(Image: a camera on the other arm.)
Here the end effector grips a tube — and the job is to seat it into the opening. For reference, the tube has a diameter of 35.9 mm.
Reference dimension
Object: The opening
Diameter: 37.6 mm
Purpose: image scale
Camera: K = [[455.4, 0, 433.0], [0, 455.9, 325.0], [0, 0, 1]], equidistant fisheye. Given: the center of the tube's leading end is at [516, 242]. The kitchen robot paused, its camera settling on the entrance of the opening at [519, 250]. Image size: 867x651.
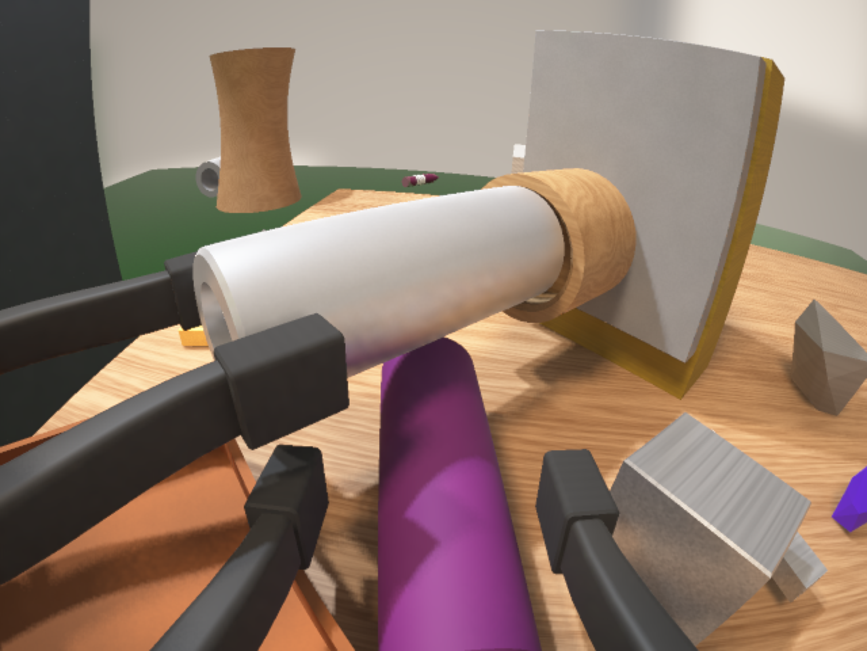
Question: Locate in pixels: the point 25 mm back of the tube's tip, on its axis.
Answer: [460, 258]
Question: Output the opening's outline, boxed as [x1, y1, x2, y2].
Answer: [477, 192, 567, 305]
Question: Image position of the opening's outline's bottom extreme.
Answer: [534, 305]
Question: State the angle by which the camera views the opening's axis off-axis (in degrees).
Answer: 41
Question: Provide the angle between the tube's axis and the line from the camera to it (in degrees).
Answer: 40
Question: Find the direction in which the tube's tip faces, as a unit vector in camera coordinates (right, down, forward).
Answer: [0.74, -0.30, 0.60]
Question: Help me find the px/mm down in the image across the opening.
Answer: 3.1
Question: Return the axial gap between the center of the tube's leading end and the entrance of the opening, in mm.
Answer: 3.0
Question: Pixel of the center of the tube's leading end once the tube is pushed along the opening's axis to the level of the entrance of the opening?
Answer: [522, 240]
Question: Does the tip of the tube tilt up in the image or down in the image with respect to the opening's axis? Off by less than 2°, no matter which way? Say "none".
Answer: none
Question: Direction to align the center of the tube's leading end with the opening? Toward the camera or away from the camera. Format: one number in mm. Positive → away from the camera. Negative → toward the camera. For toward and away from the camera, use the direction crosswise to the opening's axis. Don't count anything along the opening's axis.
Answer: 2.3
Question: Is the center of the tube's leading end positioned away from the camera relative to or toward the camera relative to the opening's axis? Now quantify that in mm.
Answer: 2.3 mm toward
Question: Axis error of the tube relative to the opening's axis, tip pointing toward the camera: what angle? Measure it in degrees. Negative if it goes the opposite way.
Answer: -1
